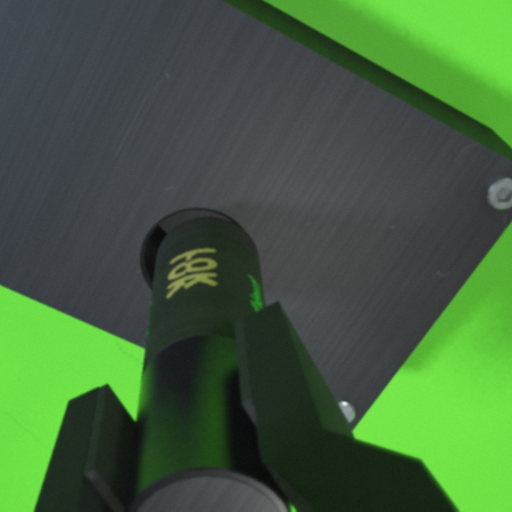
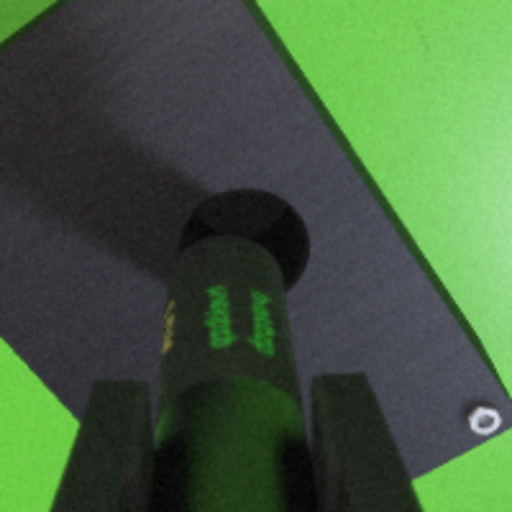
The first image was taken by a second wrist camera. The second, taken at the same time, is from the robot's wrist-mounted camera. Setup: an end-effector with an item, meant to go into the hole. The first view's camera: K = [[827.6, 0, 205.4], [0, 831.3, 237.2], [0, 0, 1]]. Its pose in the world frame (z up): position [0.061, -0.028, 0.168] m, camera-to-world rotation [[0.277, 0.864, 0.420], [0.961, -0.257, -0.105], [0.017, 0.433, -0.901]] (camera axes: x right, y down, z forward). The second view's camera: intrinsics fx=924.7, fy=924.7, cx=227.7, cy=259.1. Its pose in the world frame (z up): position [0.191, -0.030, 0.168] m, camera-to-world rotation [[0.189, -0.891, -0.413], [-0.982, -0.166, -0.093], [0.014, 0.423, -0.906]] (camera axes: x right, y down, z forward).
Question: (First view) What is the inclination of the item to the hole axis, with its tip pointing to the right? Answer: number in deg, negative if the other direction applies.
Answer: 1
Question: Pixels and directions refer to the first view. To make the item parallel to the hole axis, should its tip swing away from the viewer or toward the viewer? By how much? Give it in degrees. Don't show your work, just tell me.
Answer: 1° toward
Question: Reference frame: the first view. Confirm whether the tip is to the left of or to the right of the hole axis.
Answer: right
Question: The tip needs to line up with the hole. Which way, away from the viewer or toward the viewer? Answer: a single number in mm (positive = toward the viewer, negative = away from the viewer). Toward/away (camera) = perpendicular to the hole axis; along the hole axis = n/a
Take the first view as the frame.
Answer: -4
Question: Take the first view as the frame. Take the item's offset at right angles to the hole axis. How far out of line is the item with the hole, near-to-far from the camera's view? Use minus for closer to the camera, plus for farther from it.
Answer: -4 mm
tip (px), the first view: (207, 263)
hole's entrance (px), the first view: (197, 260)
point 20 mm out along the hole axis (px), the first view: (198, 315)
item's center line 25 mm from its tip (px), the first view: (208, 338)
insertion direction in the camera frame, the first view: [-0.02, -0.43, 0.90]
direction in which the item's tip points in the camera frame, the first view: [0.00, -0.42, 0.91]
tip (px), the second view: (225, 286)
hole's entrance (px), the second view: (244, 249)
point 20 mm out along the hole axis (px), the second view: (249, 306)
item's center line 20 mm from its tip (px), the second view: (228, 354)
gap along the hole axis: 9 mm
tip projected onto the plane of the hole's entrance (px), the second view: (224, 263)
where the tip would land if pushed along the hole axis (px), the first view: (206, 242)
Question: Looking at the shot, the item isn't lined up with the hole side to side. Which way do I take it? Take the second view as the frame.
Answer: Right
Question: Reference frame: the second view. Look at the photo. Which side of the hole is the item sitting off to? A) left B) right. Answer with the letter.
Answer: A
